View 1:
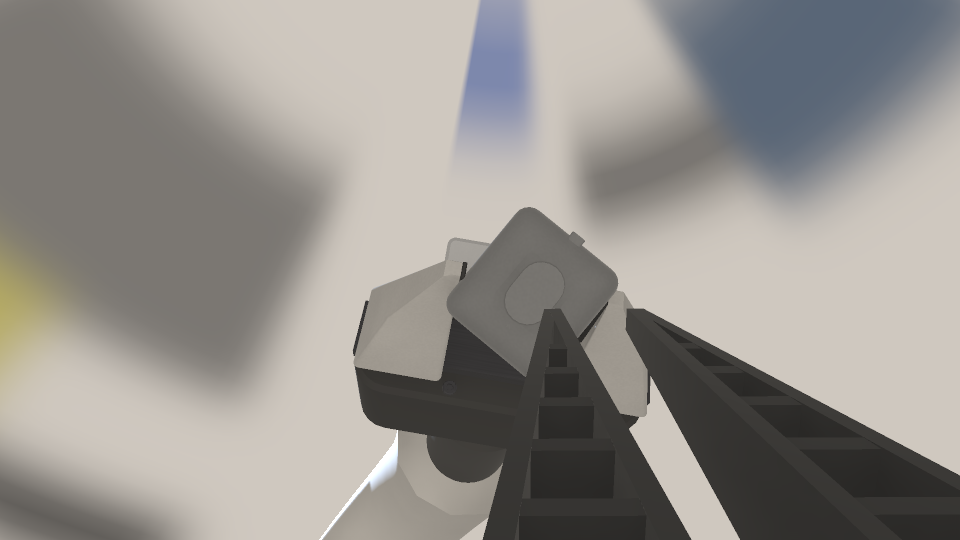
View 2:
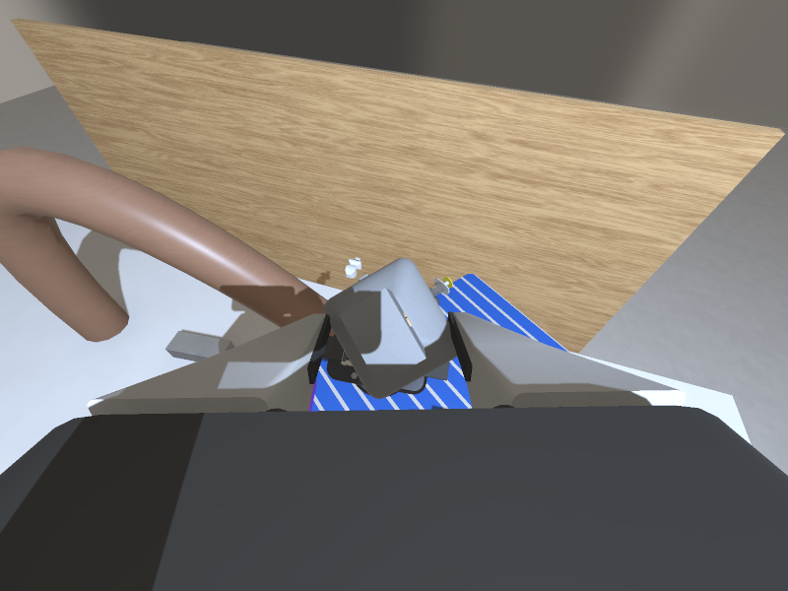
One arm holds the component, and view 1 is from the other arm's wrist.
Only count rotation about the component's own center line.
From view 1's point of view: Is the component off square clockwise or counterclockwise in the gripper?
clockwise
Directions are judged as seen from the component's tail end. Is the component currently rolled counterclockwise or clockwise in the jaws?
counterclockwise
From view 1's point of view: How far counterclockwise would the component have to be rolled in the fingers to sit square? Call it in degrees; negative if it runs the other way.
29
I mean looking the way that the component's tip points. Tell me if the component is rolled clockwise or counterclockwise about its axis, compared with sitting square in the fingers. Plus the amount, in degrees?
counterclockwise, 29°
